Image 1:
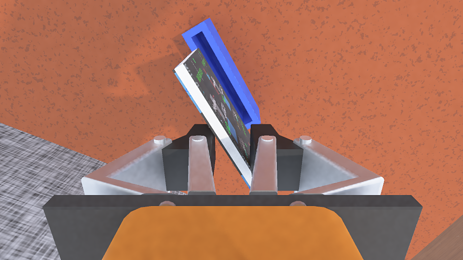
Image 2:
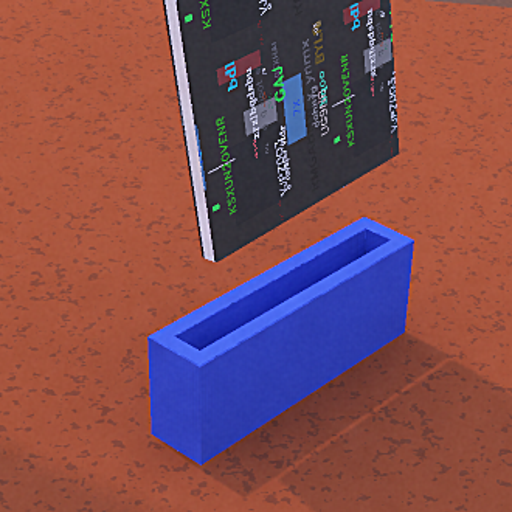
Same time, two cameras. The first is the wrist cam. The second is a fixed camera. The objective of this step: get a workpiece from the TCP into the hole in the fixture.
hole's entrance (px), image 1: (223, 82)
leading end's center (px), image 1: (224, 98)
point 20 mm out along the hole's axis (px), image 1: (222, 88)
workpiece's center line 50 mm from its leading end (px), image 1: (227, 117)
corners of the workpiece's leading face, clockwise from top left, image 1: (191, 51), (198, 47), (253, 139), (247, 142)
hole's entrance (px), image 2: (288, 284)
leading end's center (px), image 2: (306, 202)
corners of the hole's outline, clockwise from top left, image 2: (174, 335), (366, 228), (390, 239), (199, 350)
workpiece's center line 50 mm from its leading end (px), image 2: (290, 46)
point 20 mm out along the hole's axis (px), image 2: (290, 231)
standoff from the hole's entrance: 28 mm
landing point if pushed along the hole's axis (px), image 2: (302, 278)
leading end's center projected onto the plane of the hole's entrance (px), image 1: (226, 88)
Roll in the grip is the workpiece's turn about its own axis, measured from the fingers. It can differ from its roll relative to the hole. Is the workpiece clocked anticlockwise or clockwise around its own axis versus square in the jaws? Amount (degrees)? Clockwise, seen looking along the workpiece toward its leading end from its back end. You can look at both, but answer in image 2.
anticlockwise, 30°
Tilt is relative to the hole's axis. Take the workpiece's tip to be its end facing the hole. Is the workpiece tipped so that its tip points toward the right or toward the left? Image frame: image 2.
Its tip points toward the right.
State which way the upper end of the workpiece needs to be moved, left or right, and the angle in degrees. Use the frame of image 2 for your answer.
Right, 8 degrees
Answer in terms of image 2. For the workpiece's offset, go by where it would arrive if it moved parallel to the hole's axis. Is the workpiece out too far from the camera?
Yes
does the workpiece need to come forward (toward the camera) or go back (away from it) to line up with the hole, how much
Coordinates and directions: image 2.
forward, 4 mm
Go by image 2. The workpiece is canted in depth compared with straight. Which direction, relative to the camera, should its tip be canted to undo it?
Away from the camera
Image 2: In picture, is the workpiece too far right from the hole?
Yes
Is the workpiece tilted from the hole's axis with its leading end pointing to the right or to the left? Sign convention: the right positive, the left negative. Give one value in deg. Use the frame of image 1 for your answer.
-5
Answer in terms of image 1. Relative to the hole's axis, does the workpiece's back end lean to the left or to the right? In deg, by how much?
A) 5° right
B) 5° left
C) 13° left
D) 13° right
A
